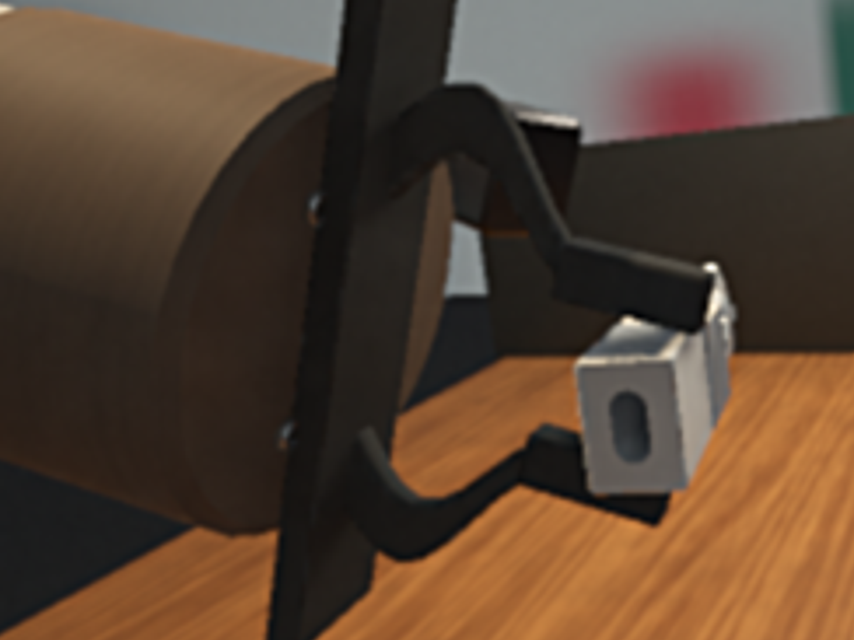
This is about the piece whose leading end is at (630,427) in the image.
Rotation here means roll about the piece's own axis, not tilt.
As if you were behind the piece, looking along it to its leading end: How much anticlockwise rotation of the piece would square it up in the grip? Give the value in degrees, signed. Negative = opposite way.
18
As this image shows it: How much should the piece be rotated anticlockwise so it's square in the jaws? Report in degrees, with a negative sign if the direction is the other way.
-18
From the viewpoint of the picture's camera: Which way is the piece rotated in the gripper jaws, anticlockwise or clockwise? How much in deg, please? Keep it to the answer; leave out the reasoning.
18 deg anticlockwise
